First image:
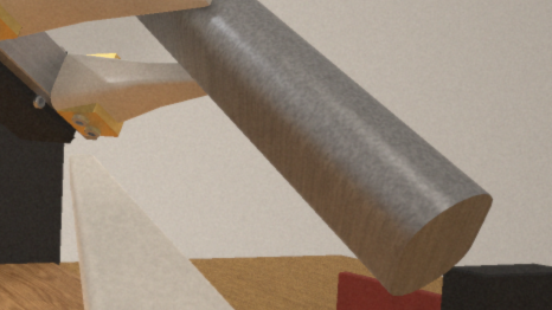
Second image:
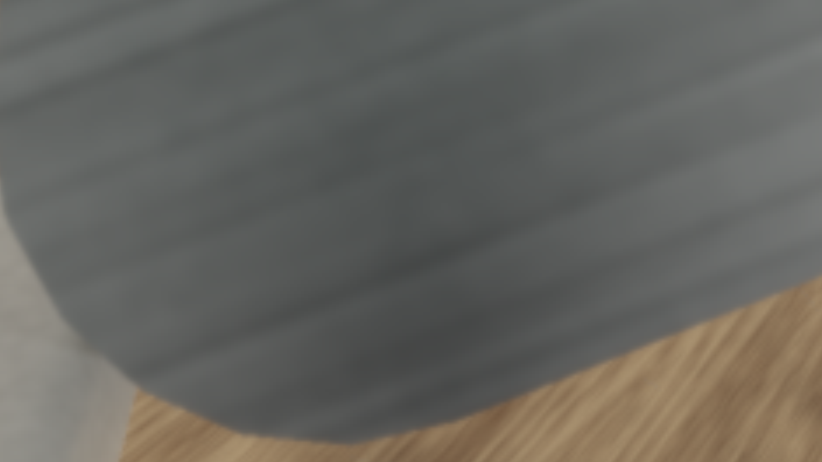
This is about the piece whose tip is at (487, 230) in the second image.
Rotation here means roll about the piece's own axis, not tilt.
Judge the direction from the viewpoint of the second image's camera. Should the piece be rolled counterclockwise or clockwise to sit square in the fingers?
clockwise
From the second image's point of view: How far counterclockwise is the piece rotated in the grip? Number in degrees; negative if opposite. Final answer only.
+20
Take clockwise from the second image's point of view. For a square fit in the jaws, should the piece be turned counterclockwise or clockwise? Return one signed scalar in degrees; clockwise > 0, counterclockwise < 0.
+20
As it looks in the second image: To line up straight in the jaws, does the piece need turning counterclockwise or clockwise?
clockwise
